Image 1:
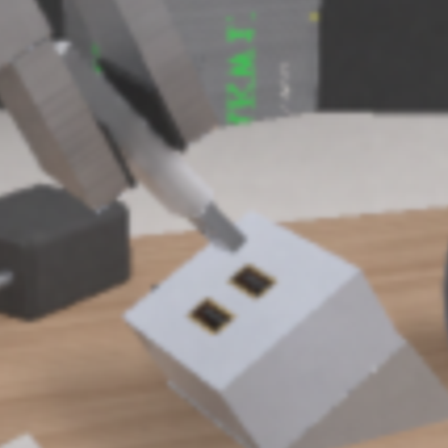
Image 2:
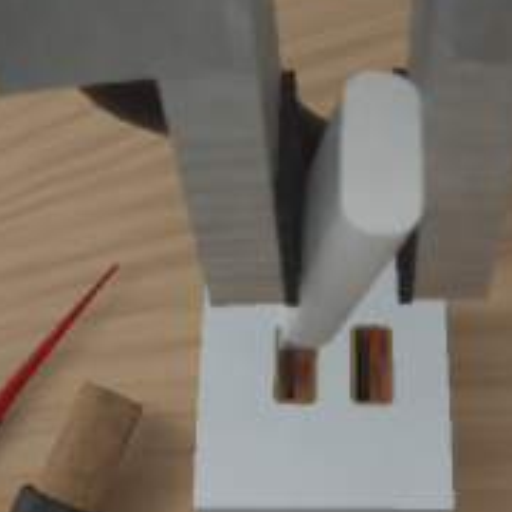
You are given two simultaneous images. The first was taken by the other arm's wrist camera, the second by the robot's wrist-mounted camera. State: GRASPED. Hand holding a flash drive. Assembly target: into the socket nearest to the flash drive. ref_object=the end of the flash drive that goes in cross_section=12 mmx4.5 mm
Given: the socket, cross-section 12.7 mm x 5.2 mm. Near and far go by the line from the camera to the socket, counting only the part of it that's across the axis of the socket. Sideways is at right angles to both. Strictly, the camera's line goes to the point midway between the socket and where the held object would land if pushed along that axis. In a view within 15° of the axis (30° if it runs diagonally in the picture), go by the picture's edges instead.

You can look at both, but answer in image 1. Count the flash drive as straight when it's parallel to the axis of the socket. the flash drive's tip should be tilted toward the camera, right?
no

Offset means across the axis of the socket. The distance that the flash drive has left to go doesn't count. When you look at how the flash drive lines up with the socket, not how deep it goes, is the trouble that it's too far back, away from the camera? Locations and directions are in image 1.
No

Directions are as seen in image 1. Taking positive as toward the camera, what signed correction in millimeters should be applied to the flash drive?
-3 mm

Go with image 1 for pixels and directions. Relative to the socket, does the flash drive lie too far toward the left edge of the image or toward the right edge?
It lies too far toward the right edge.

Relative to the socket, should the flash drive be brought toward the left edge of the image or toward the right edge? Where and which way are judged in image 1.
It should be brought toward the left edge.

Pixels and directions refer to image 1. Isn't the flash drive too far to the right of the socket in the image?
Yes

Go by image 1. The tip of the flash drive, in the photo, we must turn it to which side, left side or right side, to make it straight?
left
